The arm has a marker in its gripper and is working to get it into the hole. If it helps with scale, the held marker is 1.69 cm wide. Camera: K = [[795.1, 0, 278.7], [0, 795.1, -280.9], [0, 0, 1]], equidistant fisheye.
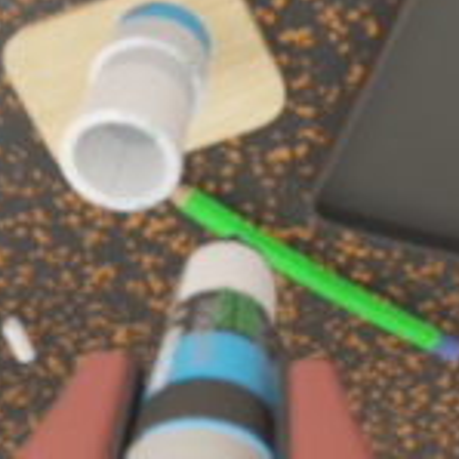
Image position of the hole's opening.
(118, 162)
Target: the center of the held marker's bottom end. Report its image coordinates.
(234, 234)
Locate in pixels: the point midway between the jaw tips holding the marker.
(211, 396)
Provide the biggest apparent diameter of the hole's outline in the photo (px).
97 px
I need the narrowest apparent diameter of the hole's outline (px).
76 px
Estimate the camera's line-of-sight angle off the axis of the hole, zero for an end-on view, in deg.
34°
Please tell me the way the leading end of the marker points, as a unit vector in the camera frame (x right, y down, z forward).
[-0.01, 0.31, 0.95]
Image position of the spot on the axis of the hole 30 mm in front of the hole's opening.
(92, 235)
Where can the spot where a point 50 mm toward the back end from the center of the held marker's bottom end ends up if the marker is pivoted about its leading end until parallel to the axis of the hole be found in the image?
(220, 394)
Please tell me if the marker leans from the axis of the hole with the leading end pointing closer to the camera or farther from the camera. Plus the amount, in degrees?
Farther, 18°
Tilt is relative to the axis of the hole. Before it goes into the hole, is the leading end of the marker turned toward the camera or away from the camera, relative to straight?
away
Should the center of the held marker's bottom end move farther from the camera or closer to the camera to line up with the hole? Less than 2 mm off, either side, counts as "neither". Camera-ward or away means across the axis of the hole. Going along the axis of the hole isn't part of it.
Closer
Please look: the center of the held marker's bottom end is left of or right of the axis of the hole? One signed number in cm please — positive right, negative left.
2.89
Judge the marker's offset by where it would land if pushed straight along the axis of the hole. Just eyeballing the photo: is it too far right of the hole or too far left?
It's too far right.
